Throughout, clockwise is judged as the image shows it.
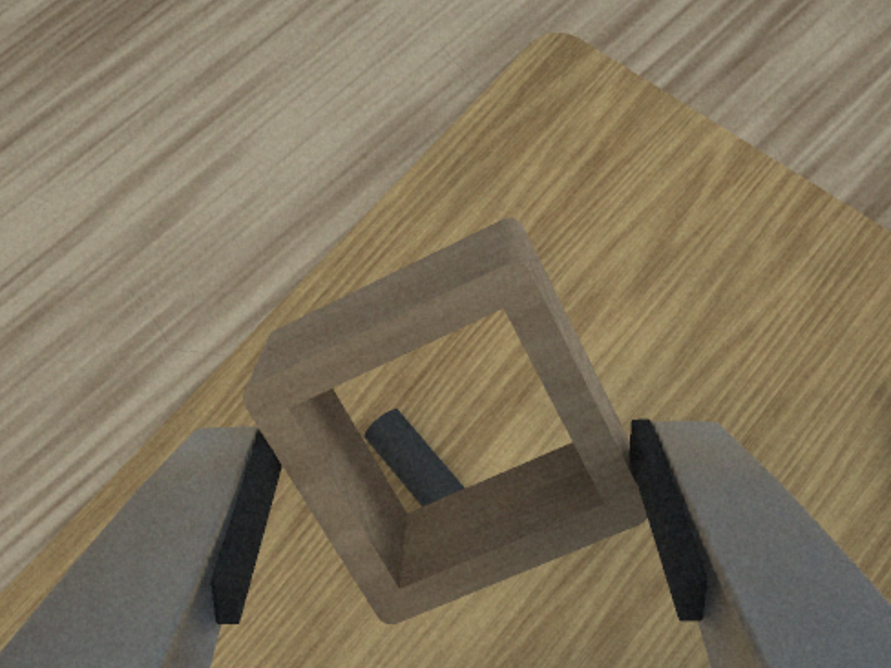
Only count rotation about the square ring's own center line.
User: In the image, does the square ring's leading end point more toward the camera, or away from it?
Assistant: away
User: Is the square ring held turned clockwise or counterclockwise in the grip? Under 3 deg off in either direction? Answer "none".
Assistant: counterclockwise
